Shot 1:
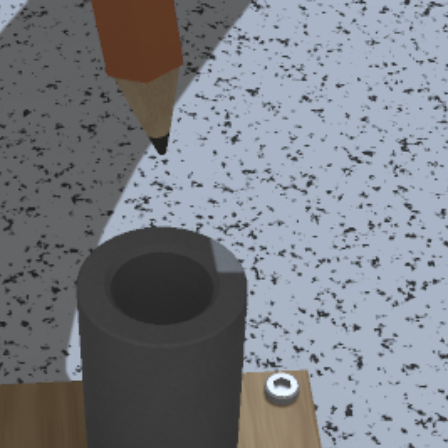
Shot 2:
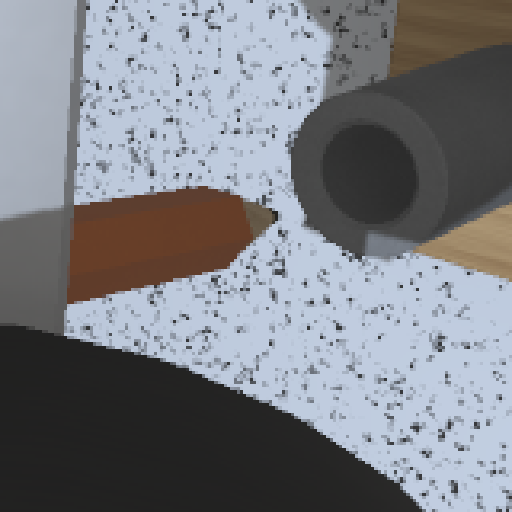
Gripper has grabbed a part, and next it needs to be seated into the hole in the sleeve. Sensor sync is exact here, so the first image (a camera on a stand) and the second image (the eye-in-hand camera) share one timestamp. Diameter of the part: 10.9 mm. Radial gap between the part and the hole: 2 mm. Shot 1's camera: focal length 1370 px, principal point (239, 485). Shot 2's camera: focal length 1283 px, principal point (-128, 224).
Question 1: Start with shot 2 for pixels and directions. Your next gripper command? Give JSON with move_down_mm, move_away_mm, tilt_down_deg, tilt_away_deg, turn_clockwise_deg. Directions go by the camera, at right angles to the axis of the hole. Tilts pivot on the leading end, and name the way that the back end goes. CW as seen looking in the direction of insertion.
{"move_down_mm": -0.6, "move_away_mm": 0.7, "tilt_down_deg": 6, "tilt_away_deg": 7, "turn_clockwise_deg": 0}
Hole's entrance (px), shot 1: (162, 283)
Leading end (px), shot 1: (162, 152)
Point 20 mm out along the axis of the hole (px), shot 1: (162, 173)
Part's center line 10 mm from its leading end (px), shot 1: (150, 87)
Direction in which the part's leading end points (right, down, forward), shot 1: [0.11, 0.62, 0.77]
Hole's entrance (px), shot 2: (363, 175)
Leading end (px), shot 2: (277, 215)
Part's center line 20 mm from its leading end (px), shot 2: (190, 231)
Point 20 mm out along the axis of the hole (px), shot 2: (282, 208)
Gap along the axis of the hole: 23 mm
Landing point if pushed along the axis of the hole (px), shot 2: (369, 178)
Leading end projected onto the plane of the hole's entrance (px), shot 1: (162, 278)
